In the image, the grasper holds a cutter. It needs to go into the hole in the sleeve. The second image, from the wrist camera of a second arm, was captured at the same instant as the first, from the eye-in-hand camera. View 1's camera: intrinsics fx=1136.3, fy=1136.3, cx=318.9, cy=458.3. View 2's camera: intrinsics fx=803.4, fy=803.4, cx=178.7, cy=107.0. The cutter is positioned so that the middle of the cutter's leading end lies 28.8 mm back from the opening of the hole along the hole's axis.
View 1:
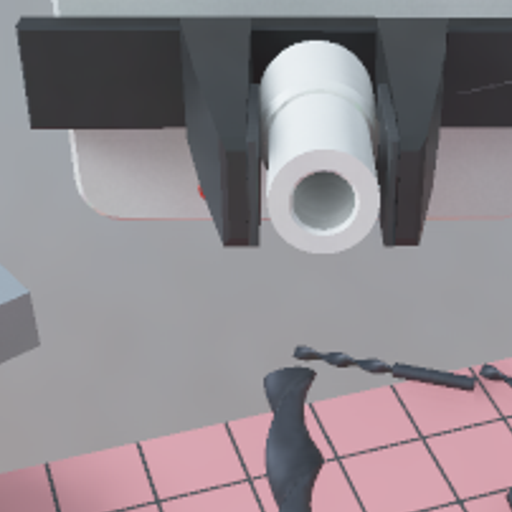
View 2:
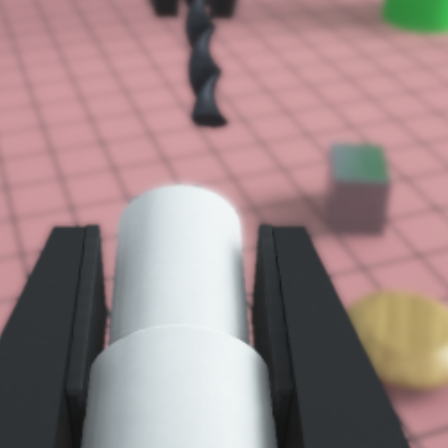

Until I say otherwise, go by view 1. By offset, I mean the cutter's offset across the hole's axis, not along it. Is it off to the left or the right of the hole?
left

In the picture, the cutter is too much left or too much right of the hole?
Too much left

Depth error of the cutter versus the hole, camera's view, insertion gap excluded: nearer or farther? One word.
farther

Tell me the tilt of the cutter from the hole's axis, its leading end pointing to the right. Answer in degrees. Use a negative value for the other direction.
-1

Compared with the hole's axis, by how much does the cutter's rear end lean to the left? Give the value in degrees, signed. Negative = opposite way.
-1

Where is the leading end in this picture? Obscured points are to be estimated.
(289,377)

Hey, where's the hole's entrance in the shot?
(323,203)

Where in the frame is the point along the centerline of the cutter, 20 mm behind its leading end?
(297,501)

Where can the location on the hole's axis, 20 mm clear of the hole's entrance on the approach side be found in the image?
(329,281)

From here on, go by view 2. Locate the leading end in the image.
(209,121)

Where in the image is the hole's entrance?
(179,230)

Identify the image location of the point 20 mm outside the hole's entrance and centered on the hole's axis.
(179,122)

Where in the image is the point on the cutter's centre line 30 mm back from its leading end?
(200,22)

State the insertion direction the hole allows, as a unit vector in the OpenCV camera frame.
[0.00, 0.60, -0.80]

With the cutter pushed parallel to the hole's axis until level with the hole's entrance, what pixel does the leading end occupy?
(217,270)

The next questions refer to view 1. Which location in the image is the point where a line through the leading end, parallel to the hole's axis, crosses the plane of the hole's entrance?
(287,252)

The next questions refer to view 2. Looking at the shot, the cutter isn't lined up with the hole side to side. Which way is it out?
Right

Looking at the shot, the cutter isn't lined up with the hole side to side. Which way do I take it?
Left

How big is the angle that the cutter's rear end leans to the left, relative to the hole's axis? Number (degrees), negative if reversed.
1
